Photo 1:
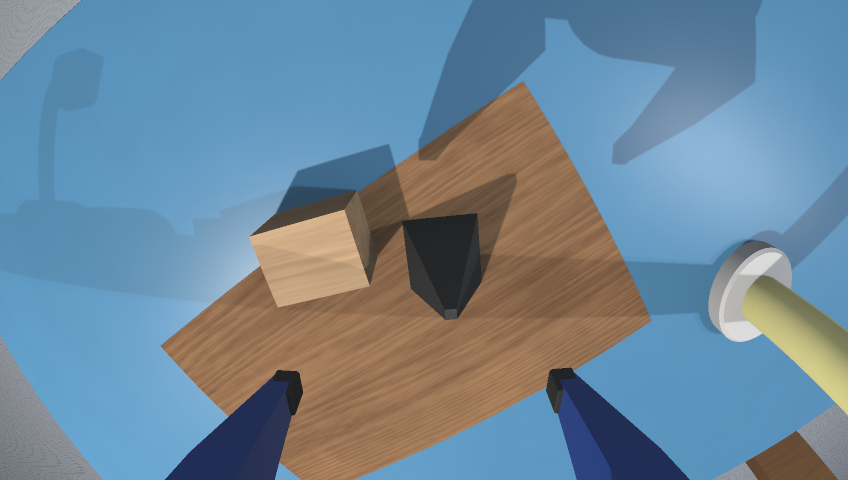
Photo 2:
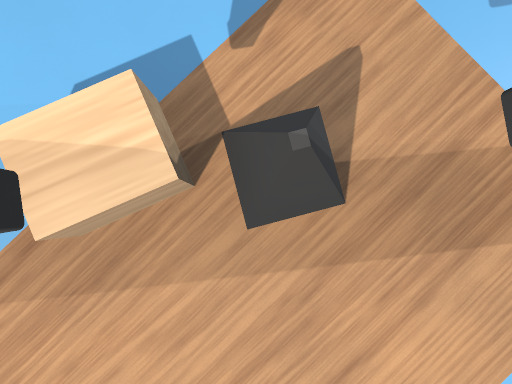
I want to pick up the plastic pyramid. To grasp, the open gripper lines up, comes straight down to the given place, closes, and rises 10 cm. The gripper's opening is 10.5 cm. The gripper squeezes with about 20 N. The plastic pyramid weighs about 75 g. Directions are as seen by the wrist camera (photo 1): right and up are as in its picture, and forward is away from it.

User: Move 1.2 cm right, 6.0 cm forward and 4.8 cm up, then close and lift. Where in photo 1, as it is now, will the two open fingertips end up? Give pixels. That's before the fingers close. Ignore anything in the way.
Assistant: (350, 263) and (541, 261)

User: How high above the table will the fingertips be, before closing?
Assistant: 5.9 cm

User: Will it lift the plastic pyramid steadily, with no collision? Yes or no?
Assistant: No

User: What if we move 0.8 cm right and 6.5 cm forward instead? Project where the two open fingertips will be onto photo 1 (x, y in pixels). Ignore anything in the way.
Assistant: (346, 347) and (530, 344)

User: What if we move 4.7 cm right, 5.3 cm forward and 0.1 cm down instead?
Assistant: (414, 354) and (599, 347)
